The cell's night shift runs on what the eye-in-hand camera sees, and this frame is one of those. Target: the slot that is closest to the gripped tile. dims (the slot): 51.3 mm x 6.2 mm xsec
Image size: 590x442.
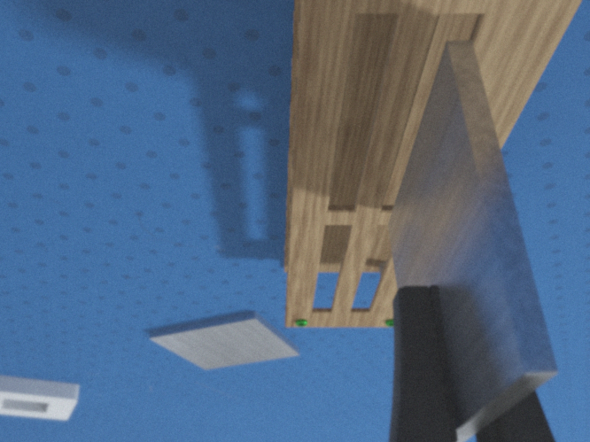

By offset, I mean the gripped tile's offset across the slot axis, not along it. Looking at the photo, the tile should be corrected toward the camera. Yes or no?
Yes

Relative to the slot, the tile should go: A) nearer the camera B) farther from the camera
A

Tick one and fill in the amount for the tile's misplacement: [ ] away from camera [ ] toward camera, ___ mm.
Away from camera, 1.3 mm

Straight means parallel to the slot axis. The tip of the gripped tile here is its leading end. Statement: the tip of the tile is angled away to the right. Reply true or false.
false

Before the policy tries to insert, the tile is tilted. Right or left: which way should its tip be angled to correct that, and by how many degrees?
Right, 3 degrees
